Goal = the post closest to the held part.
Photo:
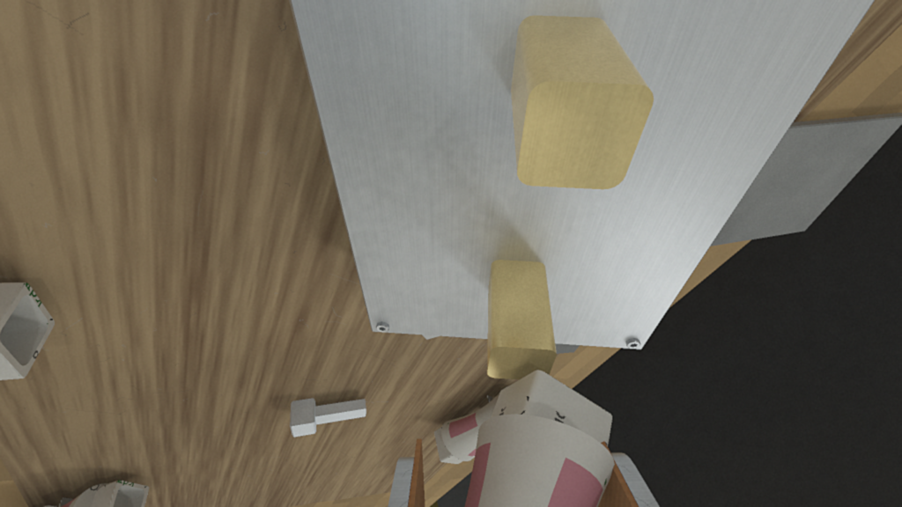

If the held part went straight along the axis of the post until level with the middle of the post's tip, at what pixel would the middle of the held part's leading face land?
(550, 385)
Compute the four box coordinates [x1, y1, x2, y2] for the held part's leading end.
[499, 367, 615, 432]
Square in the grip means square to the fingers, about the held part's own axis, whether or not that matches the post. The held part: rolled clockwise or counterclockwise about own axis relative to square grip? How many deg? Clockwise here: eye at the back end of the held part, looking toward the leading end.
clockwise, 24°
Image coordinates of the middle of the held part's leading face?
(552, 402)
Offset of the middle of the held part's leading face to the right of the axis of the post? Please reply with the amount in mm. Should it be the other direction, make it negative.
8
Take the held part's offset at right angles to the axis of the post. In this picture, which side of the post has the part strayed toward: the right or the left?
It has strayed toward the right.
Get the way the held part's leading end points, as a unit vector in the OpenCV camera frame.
[0.41, -0.66, 0.64]
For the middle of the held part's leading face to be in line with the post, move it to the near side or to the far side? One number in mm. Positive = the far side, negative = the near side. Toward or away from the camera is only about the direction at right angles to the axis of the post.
-12
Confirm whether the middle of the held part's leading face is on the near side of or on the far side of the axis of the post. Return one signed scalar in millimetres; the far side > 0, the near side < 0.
12
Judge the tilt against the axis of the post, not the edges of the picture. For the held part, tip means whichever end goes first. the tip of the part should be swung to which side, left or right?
left
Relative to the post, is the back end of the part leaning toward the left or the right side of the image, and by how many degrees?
Toward the left side, 20 degrees
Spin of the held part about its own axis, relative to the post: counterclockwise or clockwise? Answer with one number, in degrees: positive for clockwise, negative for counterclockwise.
22
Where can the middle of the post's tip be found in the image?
(520, 364)
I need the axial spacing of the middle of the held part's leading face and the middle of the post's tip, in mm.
5 mm
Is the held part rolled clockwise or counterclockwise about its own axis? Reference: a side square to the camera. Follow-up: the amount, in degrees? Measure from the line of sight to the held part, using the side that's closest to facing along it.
clockwise, 26°
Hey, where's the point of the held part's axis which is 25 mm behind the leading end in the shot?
(526, 495)
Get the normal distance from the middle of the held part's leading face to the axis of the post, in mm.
15 mm
